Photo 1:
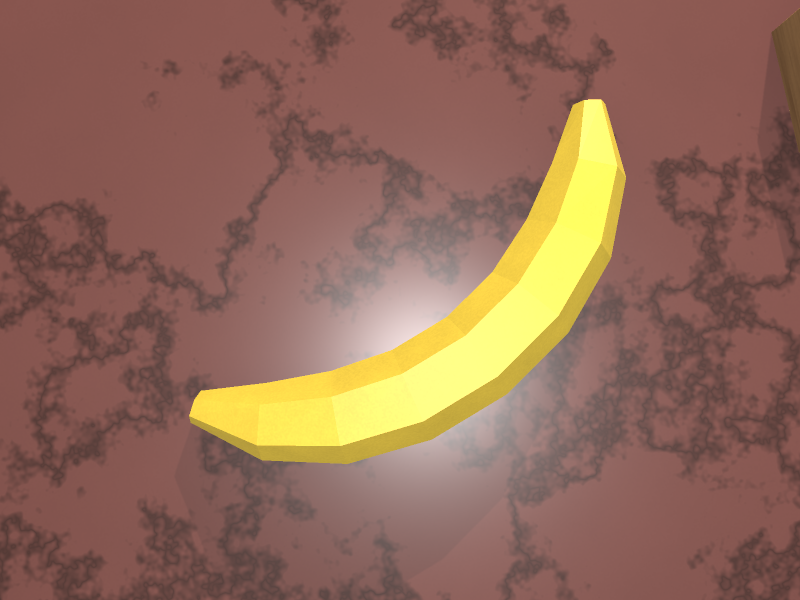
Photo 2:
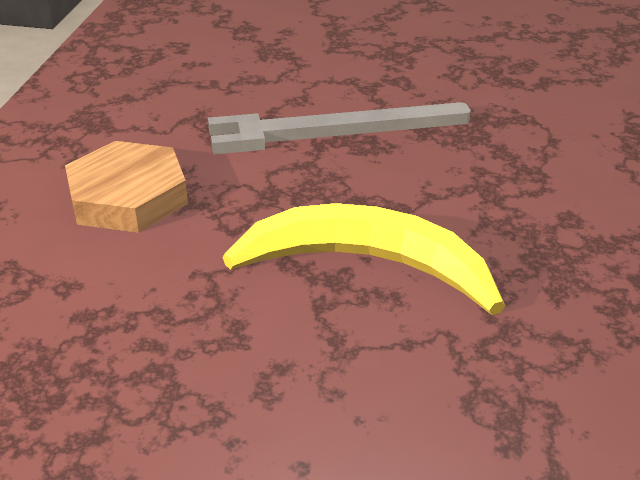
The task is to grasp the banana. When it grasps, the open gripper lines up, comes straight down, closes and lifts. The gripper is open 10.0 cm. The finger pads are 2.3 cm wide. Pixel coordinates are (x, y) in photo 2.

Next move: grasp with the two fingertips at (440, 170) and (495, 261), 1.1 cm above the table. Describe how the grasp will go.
A finger hits the banana on the way in.
